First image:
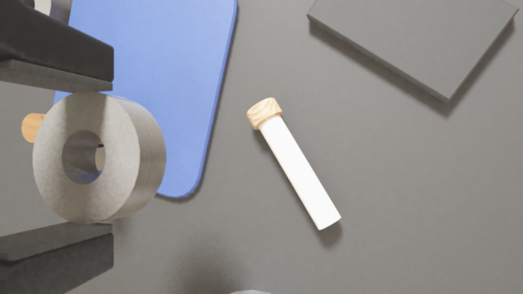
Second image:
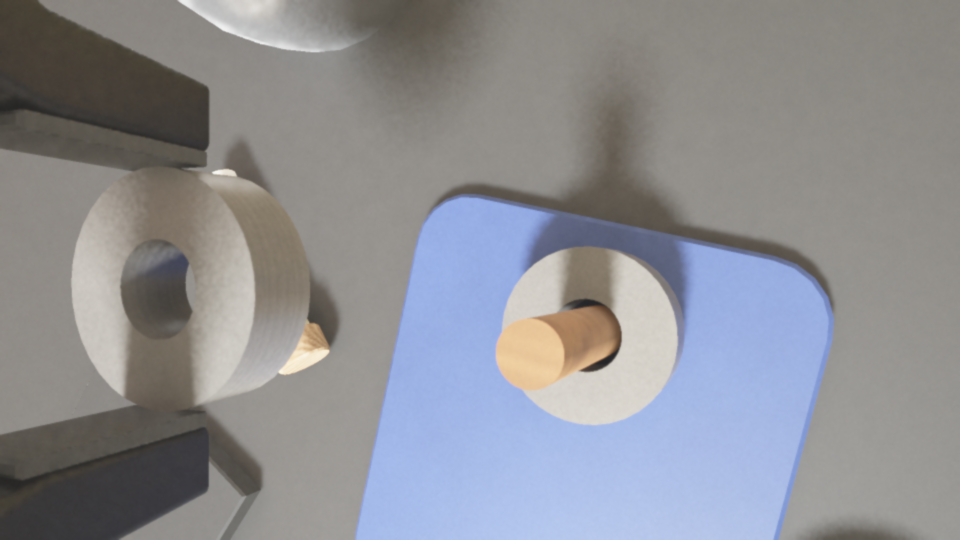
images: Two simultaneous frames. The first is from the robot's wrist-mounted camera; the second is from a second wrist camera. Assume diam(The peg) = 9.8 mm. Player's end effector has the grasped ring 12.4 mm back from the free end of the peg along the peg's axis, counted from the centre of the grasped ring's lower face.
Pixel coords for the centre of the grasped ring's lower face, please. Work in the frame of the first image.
(115, 157)
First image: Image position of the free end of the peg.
(32, 127)
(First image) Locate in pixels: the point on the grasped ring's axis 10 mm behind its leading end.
(87, 157)
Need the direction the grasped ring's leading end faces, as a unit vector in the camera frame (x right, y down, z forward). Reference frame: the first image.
[0.31, 0.04, 0.95]
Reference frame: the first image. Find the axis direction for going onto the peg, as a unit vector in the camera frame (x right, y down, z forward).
[0.30, 0.00, 0.95]
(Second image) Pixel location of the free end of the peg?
(529, 354)
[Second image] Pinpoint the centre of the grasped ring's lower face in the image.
(220, 285)
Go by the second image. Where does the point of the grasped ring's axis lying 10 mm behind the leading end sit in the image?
(164, 289)
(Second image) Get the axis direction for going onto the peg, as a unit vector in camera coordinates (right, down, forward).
[0.40, 0.00, 0.92]
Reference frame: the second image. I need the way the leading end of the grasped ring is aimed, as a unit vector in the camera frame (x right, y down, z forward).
[0.39, -0.03, 0.92]
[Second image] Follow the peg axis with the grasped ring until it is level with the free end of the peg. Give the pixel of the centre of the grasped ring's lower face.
(276, 284)
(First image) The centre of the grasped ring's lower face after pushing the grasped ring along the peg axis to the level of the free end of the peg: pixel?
(142, 156)
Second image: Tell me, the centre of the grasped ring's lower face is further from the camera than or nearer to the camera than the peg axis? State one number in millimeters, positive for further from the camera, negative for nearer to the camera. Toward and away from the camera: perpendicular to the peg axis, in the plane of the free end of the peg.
41.3
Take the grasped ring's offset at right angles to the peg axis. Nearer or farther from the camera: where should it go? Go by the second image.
nearer
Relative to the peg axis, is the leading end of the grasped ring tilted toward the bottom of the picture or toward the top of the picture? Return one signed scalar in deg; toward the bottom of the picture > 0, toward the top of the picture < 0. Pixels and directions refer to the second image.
-2
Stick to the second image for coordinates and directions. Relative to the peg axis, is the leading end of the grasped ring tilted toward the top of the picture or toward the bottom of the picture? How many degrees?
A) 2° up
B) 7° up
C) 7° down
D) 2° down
A
